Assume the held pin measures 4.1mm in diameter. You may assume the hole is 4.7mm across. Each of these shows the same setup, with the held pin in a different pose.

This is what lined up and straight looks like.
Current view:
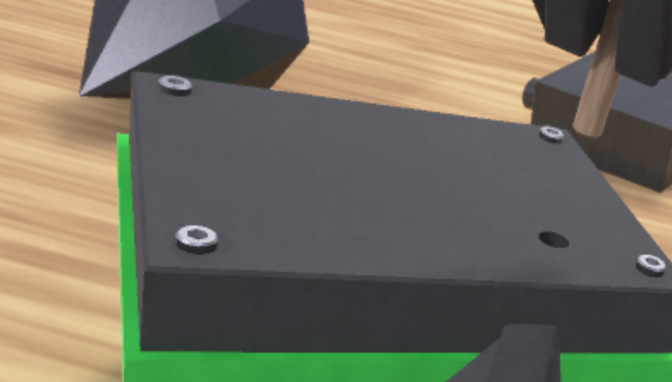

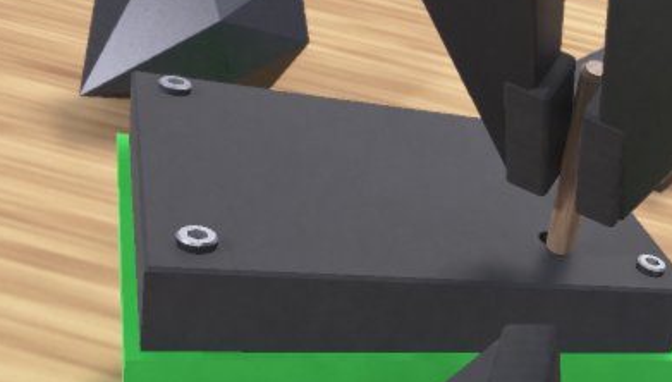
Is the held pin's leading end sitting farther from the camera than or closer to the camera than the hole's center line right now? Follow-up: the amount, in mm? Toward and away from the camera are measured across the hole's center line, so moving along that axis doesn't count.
2.9 mm closer
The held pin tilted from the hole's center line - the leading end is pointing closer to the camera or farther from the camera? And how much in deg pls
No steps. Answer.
18.1° farther

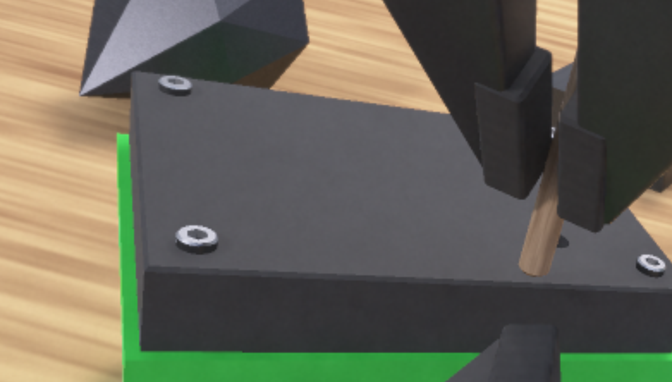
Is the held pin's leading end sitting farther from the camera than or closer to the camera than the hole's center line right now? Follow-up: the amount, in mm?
15.3 mm closer
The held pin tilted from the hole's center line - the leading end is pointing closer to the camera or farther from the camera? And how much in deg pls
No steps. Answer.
1.5° closer

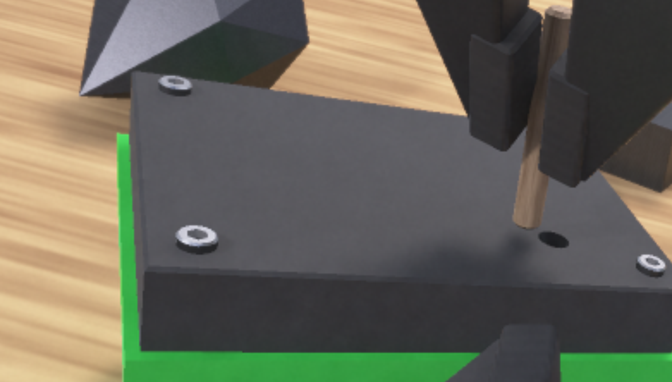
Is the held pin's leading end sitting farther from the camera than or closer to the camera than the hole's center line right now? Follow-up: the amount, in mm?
2.1 mm closer
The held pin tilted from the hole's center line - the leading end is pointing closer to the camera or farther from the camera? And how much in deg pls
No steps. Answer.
1.4° farther

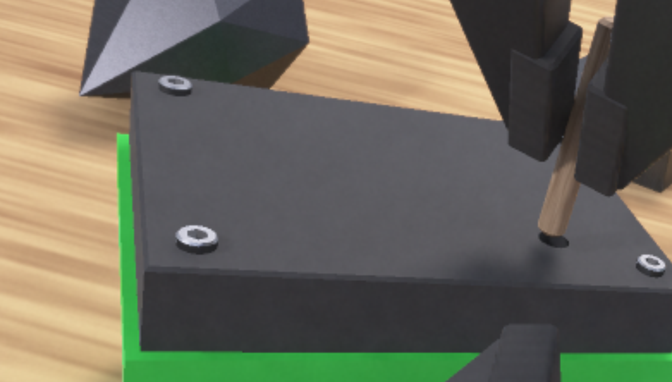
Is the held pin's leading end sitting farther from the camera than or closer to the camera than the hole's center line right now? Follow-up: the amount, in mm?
3.1 mm closer
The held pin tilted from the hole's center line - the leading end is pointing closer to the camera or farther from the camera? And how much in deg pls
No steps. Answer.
0.6° closer

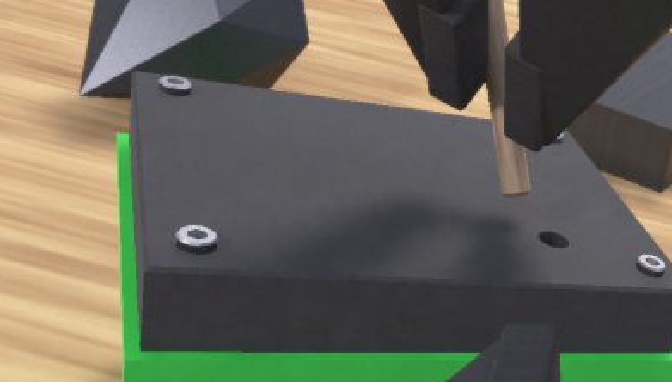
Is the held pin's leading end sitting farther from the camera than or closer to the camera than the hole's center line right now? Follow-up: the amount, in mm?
2.4 mm farther
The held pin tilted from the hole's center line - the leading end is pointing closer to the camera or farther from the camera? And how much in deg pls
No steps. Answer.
21.2° closer
